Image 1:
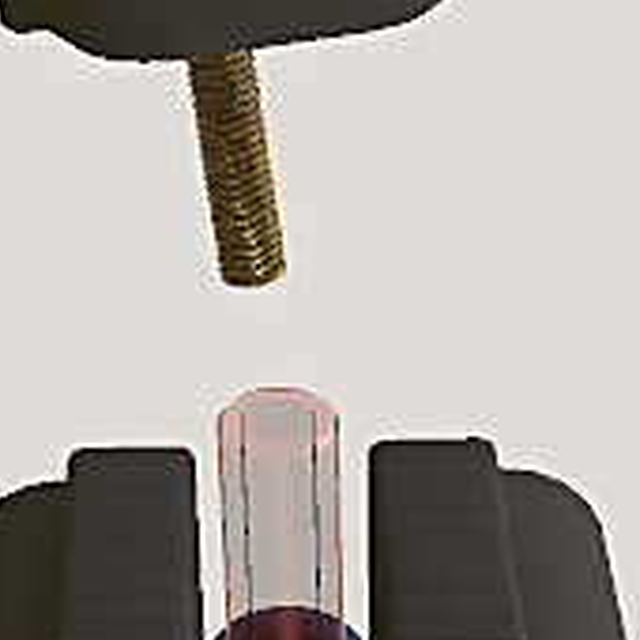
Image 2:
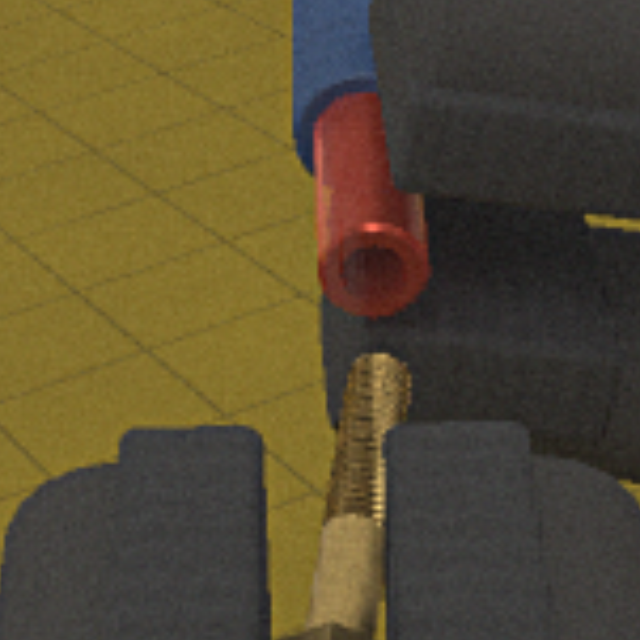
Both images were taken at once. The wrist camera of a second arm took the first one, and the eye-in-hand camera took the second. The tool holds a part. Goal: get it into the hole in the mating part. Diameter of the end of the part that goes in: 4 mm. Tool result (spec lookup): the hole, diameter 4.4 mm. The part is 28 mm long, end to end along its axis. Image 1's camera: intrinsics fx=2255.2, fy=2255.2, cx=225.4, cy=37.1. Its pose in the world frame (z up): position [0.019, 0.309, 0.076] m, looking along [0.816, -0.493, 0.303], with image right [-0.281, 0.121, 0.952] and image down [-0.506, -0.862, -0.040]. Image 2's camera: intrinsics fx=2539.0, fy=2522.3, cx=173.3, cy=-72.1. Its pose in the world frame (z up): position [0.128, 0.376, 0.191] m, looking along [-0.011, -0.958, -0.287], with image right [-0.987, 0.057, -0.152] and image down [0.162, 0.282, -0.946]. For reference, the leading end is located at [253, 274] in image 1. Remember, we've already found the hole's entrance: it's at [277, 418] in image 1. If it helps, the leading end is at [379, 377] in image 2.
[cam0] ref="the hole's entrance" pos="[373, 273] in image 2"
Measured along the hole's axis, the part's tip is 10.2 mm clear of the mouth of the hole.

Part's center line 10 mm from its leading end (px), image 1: [228, 114]
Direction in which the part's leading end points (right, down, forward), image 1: [0.15, 0.94, 0.32]
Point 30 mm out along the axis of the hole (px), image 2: [392, 570]
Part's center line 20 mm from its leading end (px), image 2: [344, 608]
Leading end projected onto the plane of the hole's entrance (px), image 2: [373, 287]
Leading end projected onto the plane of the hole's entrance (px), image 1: [260, 421]
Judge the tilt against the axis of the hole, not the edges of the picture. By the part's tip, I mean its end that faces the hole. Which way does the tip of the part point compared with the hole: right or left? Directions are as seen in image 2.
Right
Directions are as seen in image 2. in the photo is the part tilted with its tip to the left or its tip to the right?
right
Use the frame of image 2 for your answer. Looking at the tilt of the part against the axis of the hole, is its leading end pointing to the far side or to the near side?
Near side
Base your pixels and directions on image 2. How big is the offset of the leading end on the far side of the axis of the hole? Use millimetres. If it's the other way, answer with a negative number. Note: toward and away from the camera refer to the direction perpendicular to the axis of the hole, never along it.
1
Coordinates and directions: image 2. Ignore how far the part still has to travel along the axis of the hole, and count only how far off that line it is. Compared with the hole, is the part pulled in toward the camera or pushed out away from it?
Pushed out
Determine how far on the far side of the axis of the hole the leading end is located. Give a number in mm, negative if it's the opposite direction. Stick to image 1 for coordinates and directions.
0
